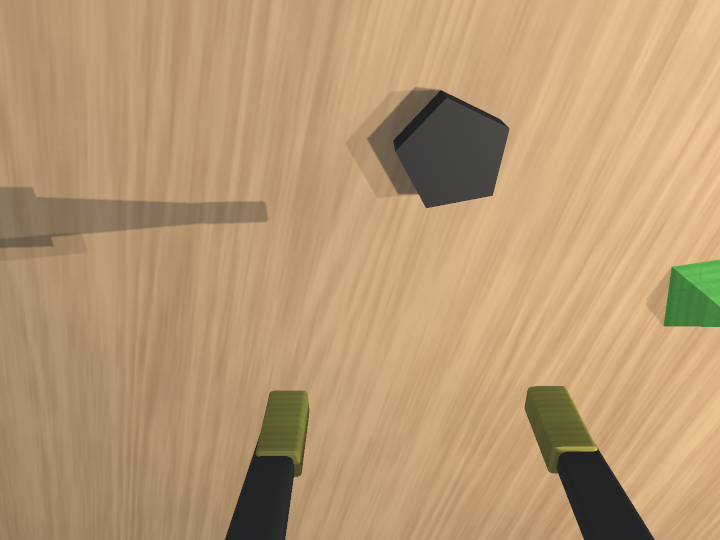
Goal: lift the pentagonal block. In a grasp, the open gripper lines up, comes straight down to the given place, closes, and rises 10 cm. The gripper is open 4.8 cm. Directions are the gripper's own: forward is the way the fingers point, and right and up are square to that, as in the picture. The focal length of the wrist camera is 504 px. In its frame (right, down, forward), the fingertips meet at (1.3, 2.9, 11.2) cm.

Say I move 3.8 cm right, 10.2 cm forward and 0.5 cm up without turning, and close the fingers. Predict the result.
A finger hits the pentagonal block on the way in.

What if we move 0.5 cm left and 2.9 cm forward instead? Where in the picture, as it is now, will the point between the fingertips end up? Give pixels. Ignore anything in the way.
(388, 324)

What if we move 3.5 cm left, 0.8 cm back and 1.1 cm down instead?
(259, 465)
